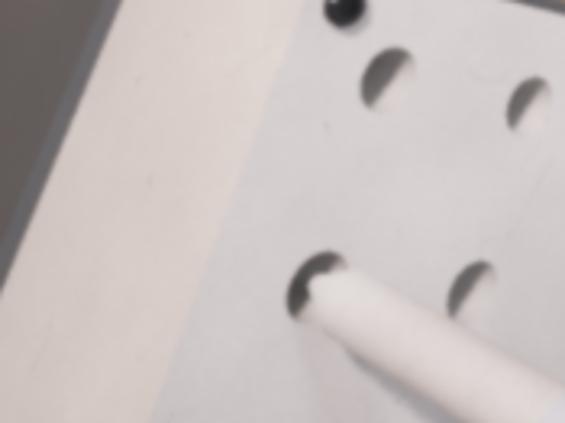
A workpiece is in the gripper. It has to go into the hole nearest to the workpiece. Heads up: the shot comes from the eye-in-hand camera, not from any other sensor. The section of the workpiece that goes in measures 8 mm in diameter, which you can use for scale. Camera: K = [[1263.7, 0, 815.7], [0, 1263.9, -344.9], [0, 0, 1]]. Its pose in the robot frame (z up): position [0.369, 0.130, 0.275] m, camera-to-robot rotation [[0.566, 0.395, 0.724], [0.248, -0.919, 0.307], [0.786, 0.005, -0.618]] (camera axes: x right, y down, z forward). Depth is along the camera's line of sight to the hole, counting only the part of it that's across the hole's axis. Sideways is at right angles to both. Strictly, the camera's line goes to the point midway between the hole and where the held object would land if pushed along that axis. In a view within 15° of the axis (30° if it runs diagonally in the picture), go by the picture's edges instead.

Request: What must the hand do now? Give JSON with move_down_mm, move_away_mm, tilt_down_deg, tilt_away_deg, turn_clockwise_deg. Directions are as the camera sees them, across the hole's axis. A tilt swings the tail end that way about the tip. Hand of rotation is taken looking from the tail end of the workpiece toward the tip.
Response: {"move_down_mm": 0.2, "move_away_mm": 0.7, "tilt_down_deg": -1, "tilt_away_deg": -2, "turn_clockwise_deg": 0}

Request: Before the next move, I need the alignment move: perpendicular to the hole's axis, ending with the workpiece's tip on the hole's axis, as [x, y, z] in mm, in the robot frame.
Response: [0.6, -0.4, 0.0]

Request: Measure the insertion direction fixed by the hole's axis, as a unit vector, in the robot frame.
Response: [0.00, 0.00, -1.00]

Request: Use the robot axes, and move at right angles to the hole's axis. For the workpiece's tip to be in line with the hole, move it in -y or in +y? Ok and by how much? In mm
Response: 0.4 mm -y

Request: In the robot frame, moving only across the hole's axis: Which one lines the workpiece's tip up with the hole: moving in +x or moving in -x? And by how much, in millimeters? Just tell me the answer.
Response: 0.6 mm +x
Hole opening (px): (317, 286)
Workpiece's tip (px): (315, 283)
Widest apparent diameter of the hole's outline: 81 px
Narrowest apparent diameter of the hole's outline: 53 px
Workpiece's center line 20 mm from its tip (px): (410, 340)

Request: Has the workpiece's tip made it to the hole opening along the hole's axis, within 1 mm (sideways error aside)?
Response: Yes
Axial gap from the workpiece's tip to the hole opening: 0.2 mm
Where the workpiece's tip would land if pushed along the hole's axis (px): (315, 283)
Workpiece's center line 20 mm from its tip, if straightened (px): (407, 336)
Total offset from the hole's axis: 0.7 mm
